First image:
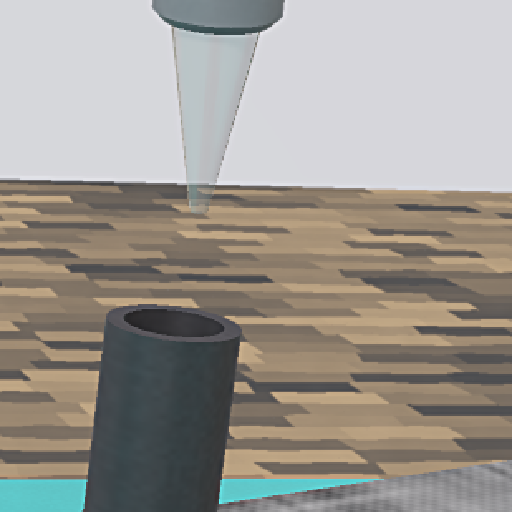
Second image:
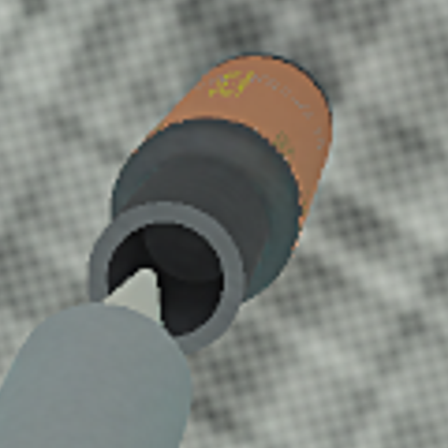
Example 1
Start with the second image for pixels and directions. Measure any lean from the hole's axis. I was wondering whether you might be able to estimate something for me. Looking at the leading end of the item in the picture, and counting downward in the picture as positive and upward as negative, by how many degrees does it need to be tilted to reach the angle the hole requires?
+7.2°

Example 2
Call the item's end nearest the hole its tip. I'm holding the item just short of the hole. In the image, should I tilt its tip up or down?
Down

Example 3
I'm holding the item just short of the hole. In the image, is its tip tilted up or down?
Up

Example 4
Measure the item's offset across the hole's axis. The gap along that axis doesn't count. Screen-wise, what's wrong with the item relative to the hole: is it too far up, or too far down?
It's too far up on the screen.
